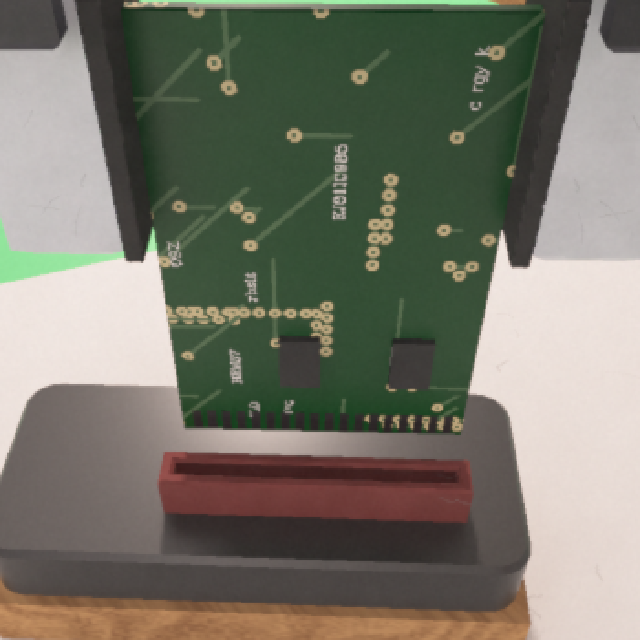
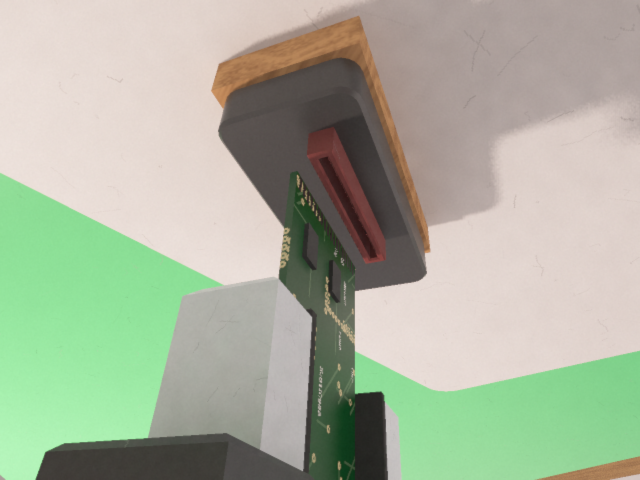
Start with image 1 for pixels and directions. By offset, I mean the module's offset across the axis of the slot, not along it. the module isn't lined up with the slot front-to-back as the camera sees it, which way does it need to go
forward, toward the camera

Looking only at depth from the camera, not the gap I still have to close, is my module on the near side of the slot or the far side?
It's on the far side.

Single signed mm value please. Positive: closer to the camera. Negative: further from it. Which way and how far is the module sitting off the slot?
-5.9

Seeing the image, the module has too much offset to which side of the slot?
The right

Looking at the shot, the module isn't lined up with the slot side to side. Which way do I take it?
Left
